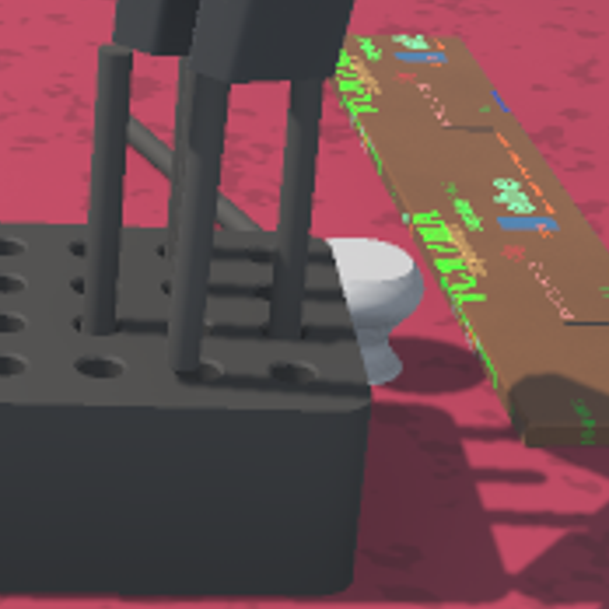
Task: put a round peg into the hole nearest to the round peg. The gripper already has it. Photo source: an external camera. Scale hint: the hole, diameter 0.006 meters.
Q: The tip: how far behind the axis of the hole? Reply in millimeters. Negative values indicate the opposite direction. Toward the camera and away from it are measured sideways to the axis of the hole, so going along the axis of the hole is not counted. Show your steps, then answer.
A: Tip at (182, 363), hole at (198, 368)
Gap along the axis ≈ 2.1 mm
Pushed straight in, it lands at (180, 378)
Its miss has a component of 10.4 px toward the viewer
Scale that way ≈ 3.38 px/mm
Offset = 10.4 / 3.38 = 3.1 mm
Answer: -3.1
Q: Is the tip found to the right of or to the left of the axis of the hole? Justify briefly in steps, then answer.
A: Tip at (182, 363), hole at (198, 368)
Gap along the axis ≈ 2.1 mm
Pushed straight in, it lands at (180, 378)
Its miss has a component of 16.4 px to the left
Scale that way ≈ 7.65 px/mm
Offset = 16.4 / 7.65 = 2.1 mm
Answer: Left
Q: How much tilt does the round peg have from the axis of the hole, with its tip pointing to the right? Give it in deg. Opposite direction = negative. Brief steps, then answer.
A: Tip at (182, 363)
30 mm back along its center line: (205, 152)
If it were straight, that would be at (198, 150)
The difference has a component of 6.7 px to the right
At about 7.96 px/mm, that's 6.7 / 7.96 = 0.8 mm
Its rear end leans asin(0.8 / 30) = 2° that way, so its tip points to the left
Answer: -2
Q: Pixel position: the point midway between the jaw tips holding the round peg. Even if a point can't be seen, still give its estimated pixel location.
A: (224, 59)
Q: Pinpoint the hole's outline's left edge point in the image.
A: (175, 367)
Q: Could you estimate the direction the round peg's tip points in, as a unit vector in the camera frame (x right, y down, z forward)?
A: [-0.14, 0.91, 0.38]
